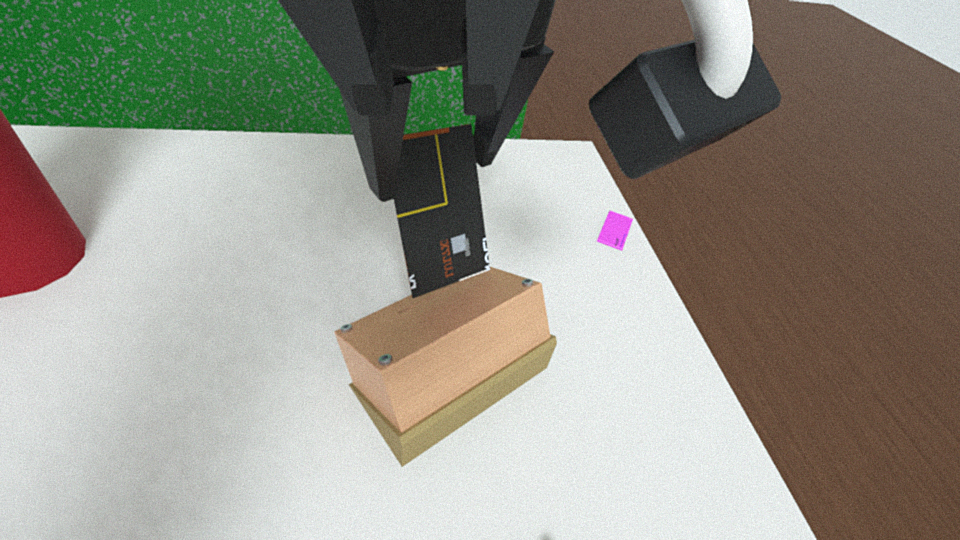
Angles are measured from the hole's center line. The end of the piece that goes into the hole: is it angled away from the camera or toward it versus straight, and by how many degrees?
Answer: Toward the camera, 3.0°
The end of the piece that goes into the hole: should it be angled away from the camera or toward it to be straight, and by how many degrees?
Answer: Away from the camera, 3.0°
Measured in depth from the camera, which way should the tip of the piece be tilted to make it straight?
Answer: Away from the camera
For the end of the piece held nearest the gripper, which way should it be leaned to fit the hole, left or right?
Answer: left
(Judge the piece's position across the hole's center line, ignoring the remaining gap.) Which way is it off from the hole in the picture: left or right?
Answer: Right
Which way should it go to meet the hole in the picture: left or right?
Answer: Left
